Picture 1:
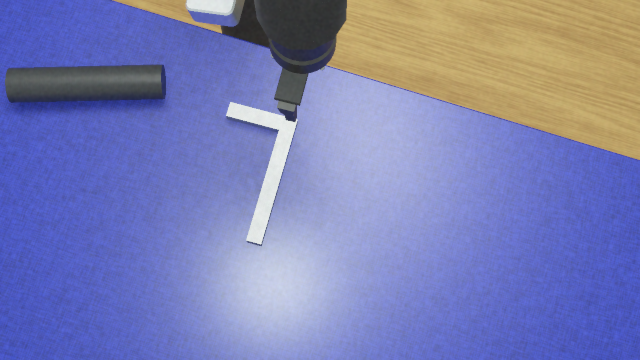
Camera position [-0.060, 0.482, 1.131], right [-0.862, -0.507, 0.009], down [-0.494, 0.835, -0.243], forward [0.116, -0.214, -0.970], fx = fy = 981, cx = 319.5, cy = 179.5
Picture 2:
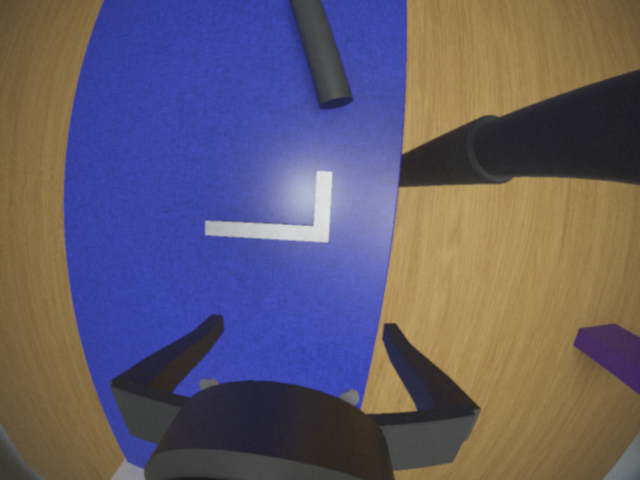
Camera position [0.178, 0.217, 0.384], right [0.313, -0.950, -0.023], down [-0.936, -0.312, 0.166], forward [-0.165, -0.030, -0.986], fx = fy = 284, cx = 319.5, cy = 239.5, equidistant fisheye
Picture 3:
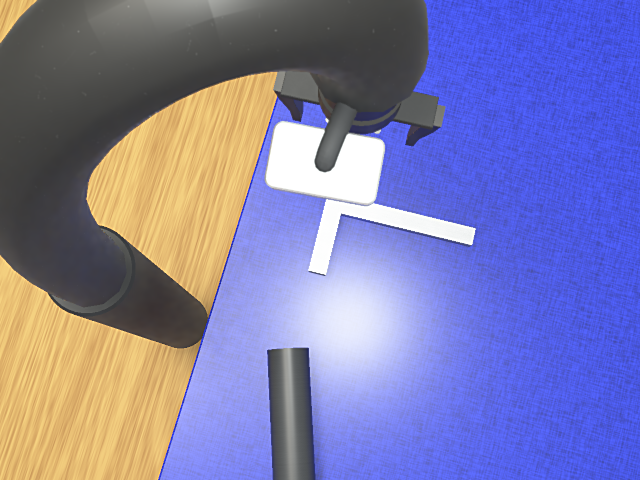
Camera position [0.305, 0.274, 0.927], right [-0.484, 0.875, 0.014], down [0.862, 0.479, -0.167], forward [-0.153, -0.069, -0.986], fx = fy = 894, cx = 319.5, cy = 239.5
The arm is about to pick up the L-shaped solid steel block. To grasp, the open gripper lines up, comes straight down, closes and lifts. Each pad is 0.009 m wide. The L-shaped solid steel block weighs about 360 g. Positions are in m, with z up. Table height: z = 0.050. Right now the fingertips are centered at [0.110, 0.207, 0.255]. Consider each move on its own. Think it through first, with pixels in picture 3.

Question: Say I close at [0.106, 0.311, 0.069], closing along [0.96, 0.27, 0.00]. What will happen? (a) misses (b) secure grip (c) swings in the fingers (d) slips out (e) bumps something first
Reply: Open fingertips: [430, 270] and [447, 189]
Their height above the table: 0.019 m
Way in: clear.
Between the pads: nothing. They close 0.006 m short of it.
Answer: a

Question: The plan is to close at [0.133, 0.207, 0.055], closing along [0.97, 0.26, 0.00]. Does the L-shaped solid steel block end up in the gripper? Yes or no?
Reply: Open fingertips: [323, 245] and [342, 165]
Their height above the table: 0.005 m
Way in: a finger hits the L-shaped solid steel block at [326, 251].
Answer: No

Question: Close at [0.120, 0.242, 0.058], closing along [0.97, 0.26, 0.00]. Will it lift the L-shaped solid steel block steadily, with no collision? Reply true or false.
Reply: Open fingertips: [359, 250] and [378, 170]
Their height above the table: 0.008 m
Way in: clear.
The fingers overlap it by 0.004 m from their tips.
Width at the pads: 0.017 m
Once gripped, the pads press on it head-on.
Weight: about 360 g
Center of mass: [377, 226], 0.016 m horizontally from the middle of where it's gripped
The pads can hold that.
Answer: true
